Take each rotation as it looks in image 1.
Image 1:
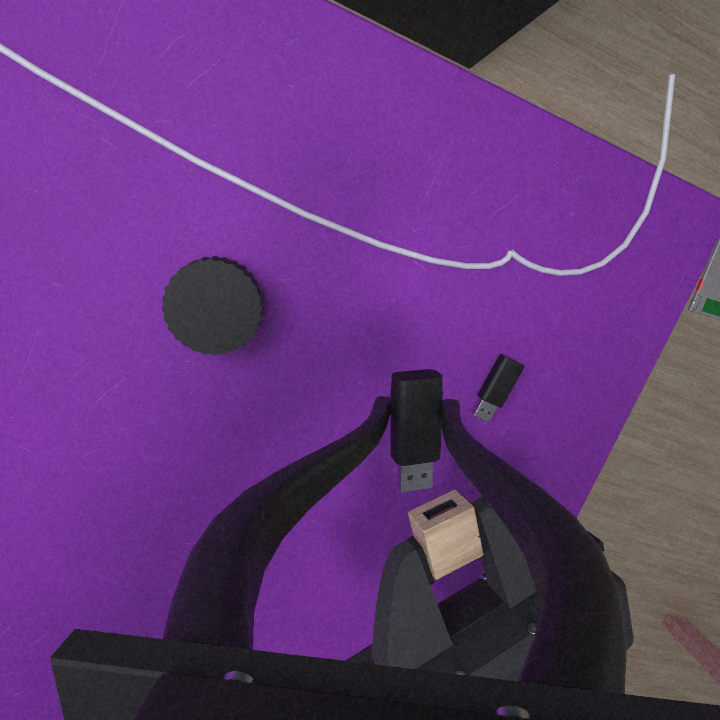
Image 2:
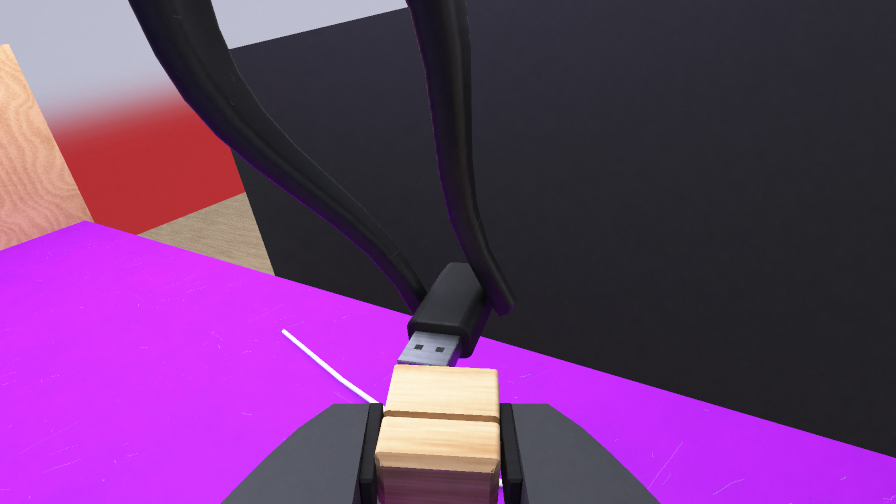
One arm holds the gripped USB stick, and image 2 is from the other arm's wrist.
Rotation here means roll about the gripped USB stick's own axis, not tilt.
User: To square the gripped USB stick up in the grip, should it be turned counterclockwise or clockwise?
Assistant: clockwise
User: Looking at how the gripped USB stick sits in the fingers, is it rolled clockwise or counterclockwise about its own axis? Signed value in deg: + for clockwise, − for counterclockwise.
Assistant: -24
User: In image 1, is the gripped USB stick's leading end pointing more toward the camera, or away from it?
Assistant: away
